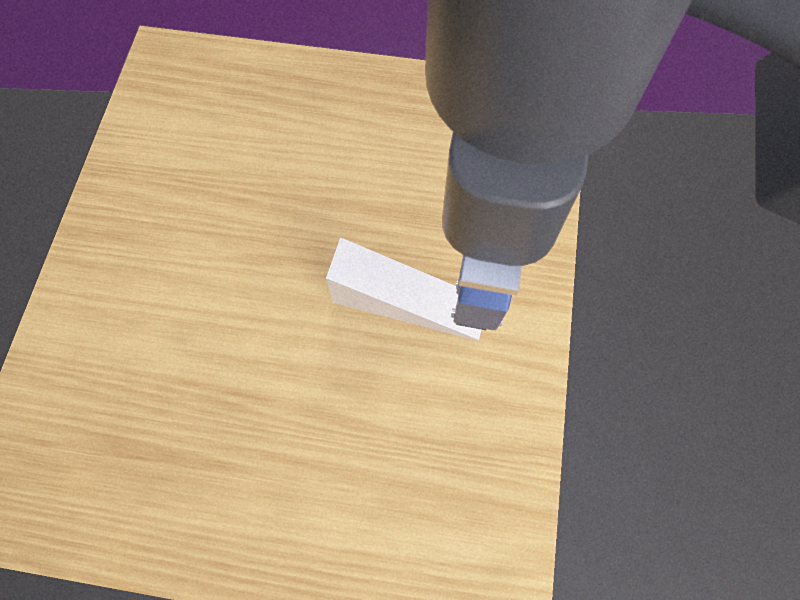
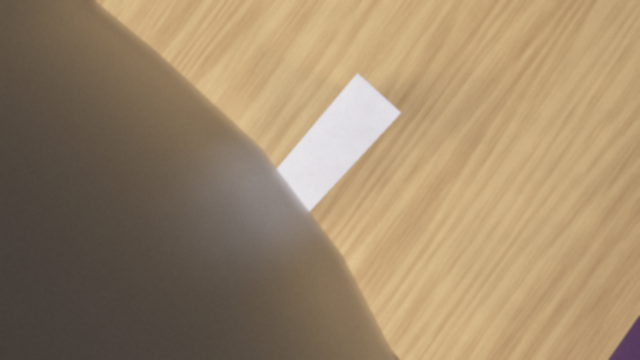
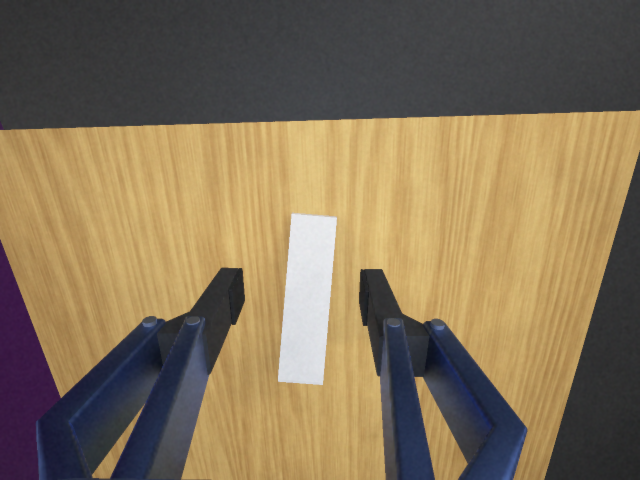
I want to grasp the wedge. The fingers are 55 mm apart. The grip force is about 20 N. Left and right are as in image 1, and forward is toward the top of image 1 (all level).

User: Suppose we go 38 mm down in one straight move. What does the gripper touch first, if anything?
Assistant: Nothing
